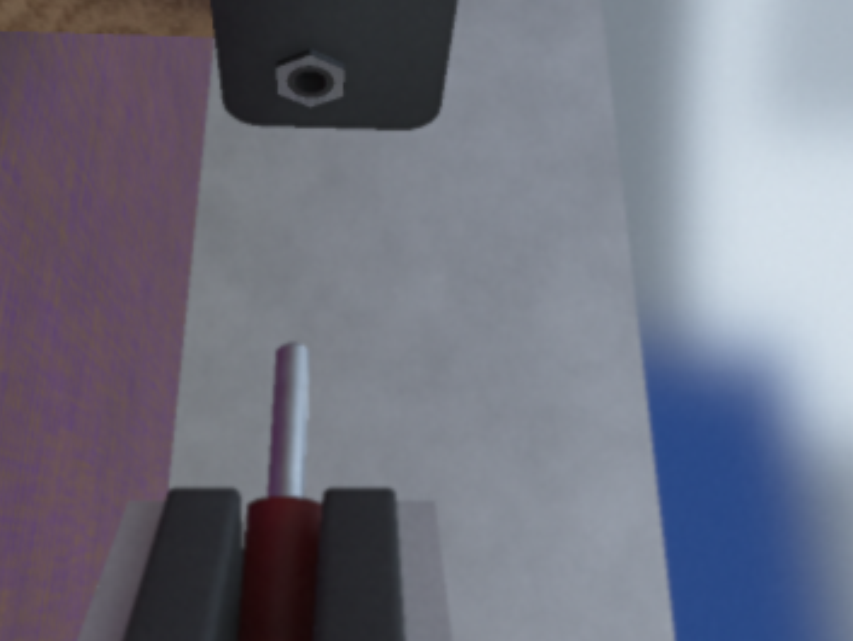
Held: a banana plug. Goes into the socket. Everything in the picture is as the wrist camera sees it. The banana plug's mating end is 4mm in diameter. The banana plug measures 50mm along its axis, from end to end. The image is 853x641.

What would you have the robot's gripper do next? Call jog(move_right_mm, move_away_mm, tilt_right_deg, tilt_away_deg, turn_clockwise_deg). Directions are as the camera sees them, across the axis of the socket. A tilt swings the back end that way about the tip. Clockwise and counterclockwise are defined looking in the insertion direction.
jog(0.2, -0.3, -1, -1, 0)
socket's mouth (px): (310, 82)
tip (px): (292, 347)
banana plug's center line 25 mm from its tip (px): (281, 580)
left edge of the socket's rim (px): (294, 81)
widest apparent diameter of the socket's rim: 33 px
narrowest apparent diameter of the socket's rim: 22 px
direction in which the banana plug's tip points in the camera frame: [0.00, -0.78, 0.63]
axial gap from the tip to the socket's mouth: 41.9 mm
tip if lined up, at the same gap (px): (294, 346)
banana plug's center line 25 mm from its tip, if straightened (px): (278, 579)
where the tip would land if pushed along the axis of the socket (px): (309, 83)
